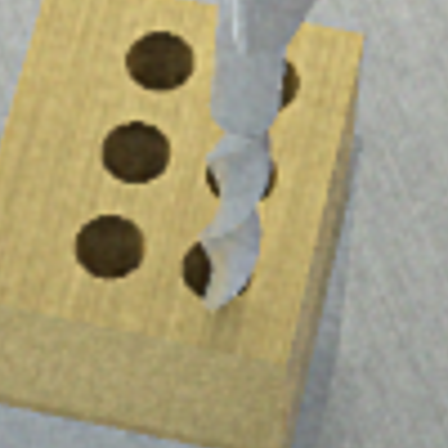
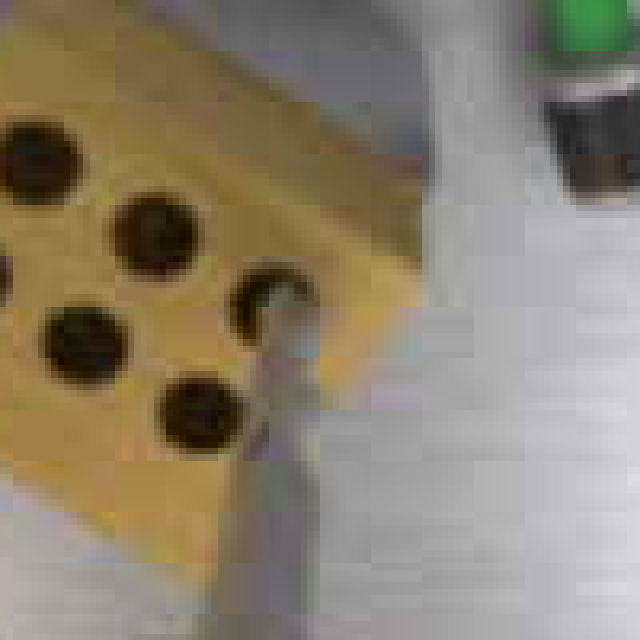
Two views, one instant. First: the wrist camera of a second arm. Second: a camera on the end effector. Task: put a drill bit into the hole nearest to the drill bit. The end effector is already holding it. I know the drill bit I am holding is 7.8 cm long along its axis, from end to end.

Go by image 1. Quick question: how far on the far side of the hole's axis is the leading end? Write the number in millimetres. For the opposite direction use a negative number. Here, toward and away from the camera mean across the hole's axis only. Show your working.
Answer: Image 1: leading end at (224, 287), hole at (217, 269)
Image 2: leading end at (301, 312), hole at (273, 309)
Let g be the gap along the axis, d the offset away from image 1's camera, and s the offset to the right in image 1
s ≈ 0.8 mm
In image 1 it looks -2.2 mm out along the axis: 0.45 g + 0.89 d = -2.2
In image 2 it looks 2.7 mm across the axis (right is positive): -0.98 d + 0.2 s = 2.7
Solving: g = 0.2 mm, d = -2.6 mm
So: -2.6
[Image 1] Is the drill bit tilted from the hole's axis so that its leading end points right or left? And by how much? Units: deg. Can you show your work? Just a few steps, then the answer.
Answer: Leading end at (224, 287)
50 mm back along its center line: (247, 74)
If it were straight, that would be at (229, 80)
The difference has a component of 17.7 px right
At about 9.41 px/mm, that's 17.7 / 9.41 = 1.9 mm
Its rear end leans asin(1.9 / 50) = 2° that way, so its leading end points left
So: 2° left
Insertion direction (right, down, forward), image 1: [-0.02, 0.42, 0.91]
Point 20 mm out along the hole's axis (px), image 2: (258, 391)
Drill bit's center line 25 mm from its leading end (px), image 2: (286, 408)
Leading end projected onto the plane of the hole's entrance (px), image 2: (301, 311)
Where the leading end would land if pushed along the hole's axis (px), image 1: (224, 288)
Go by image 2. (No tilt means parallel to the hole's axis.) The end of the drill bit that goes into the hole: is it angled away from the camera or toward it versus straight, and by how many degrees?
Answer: Away from the camera, 2°
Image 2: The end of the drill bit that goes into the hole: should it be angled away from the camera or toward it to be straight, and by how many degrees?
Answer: Toward the camera, 2°
